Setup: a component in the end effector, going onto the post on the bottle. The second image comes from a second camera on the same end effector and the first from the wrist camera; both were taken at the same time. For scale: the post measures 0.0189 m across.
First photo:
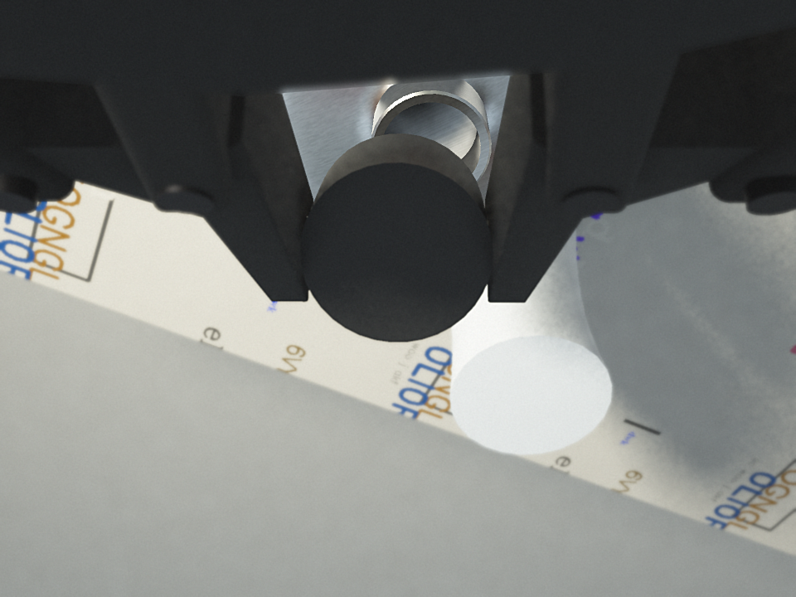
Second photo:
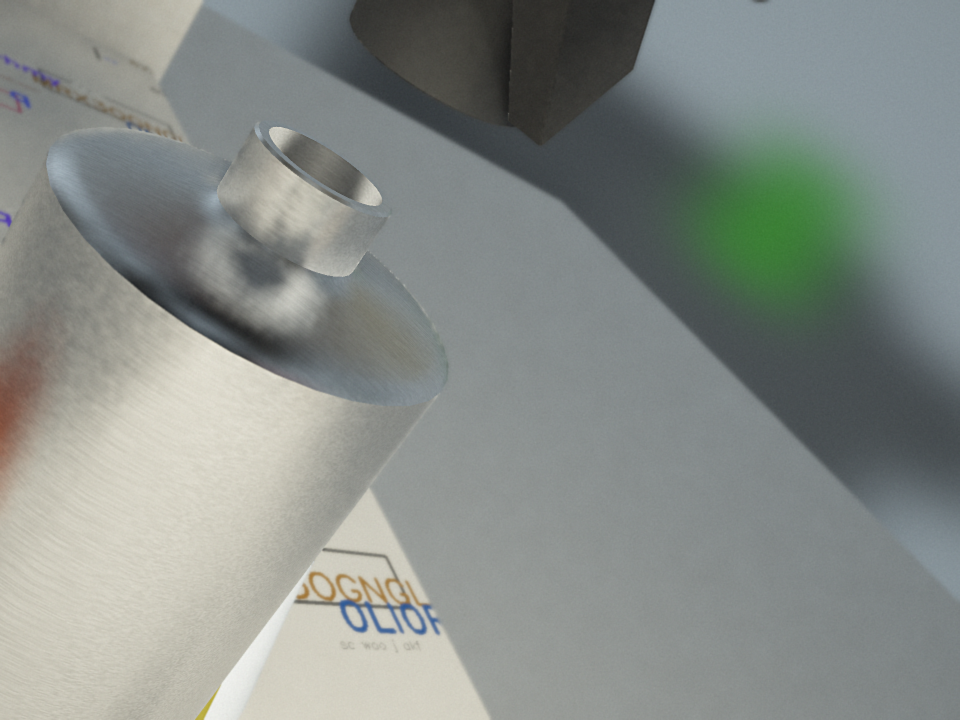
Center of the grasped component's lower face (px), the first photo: [399, 216]
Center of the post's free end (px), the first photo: [430, 150]
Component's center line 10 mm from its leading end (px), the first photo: [397, 241]
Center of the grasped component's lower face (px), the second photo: [442, 69]
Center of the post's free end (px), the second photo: [327, 166]
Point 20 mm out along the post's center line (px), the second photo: [419, 19]
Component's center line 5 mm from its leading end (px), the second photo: [463, 29]
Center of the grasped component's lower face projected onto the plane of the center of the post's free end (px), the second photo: [362, 190]
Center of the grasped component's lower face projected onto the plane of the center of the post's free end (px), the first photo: [402, 163]

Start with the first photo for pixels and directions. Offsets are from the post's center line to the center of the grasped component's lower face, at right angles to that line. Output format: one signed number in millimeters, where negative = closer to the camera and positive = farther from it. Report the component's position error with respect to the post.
2.3

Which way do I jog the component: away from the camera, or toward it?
toward

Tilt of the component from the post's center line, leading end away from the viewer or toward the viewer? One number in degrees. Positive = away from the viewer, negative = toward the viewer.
11

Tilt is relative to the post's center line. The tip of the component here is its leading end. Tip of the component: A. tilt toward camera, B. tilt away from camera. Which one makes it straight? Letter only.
A

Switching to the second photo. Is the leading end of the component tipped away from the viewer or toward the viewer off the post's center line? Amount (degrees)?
9 degrees away

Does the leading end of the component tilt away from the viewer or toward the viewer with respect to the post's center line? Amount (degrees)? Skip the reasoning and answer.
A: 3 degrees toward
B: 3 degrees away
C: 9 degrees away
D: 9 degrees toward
C
